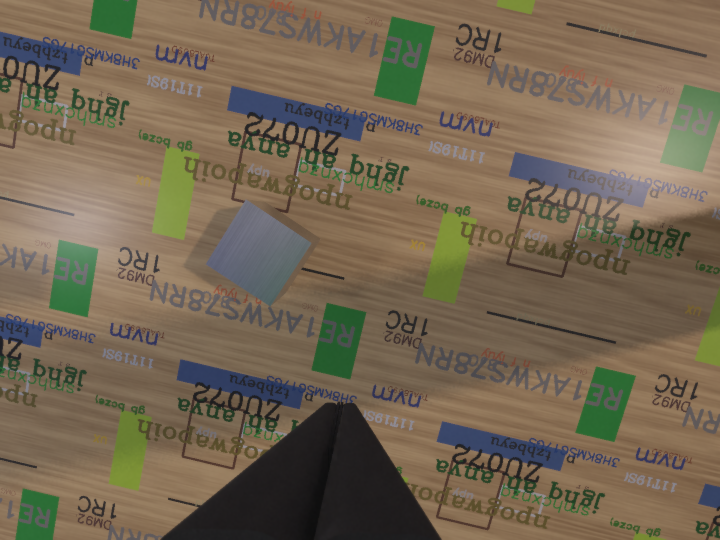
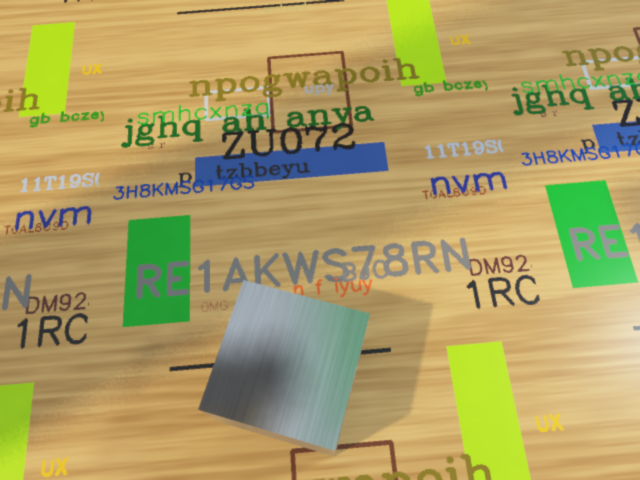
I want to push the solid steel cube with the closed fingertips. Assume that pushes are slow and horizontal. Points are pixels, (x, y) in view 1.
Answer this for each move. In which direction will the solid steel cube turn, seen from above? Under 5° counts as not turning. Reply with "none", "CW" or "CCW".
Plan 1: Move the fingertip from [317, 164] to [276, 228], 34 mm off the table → none
